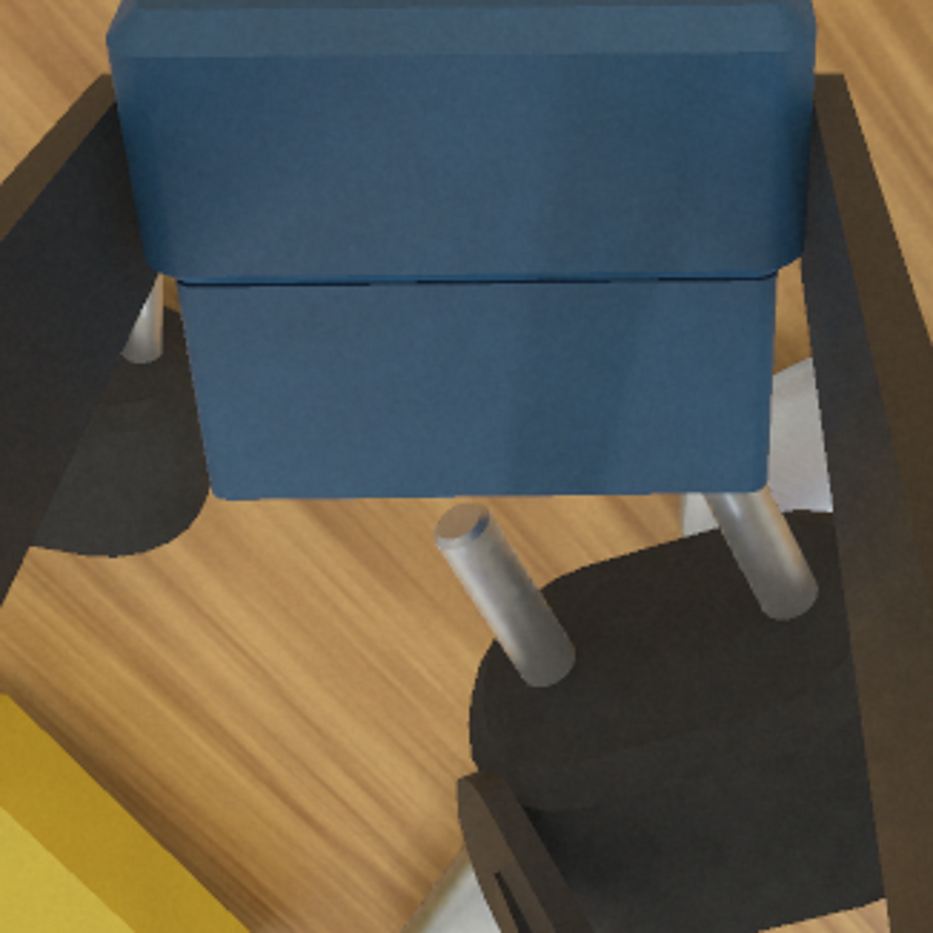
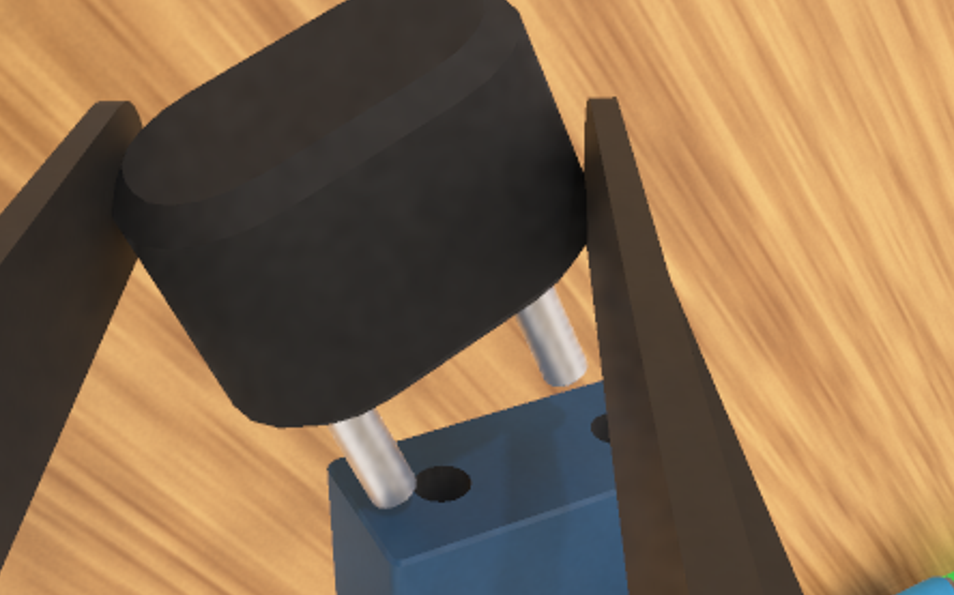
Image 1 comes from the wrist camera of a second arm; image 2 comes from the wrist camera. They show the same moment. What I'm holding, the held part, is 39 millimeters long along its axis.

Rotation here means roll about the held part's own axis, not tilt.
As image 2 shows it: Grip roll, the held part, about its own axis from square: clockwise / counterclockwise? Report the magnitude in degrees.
Counterclockwise, 29.5 degrees
